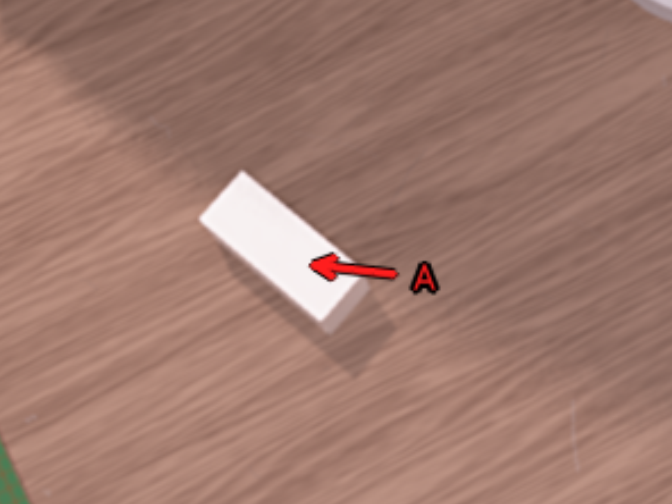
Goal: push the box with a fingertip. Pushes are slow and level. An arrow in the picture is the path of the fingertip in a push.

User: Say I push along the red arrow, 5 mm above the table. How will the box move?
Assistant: It slides, and turns clockwise by about 10° (seen from above).
